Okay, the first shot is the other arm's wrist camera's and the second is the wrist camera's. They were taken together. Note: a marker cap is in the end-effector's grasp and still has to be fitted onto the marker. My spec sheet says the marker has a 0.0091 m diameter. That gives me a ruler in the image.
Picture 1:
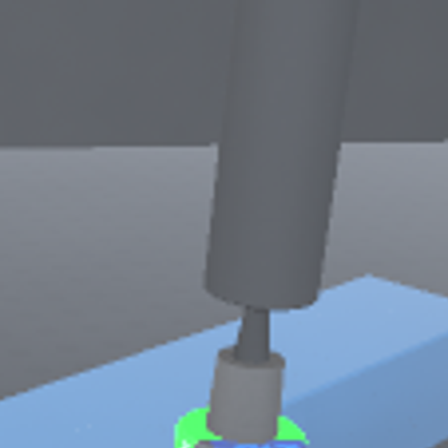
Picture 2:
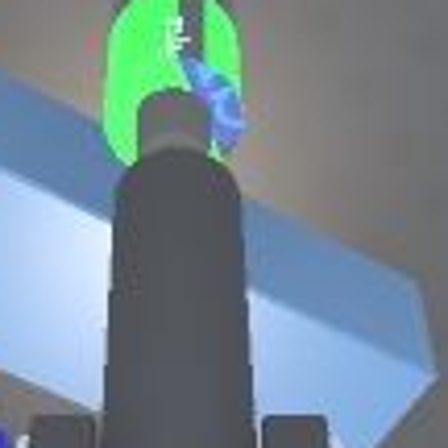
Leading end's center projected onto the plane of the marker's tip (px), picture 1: (258, 308)
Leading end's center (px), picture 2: (177, 202)
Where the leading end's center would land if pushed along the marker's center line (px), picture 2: (177, 192)
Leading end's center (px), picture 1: (260, 292)
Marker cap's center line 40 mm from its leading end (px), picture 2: (178, 444)
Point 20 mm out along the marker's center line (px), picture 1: (278, 141)
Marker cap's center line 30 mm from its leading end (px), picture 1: (293, 33)
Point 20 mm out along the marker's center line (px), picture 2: (172, 300)
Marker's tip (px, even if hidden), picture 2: (172, 194)
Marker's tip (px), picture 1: (257, 307)
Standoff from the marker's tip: 2.1 mm
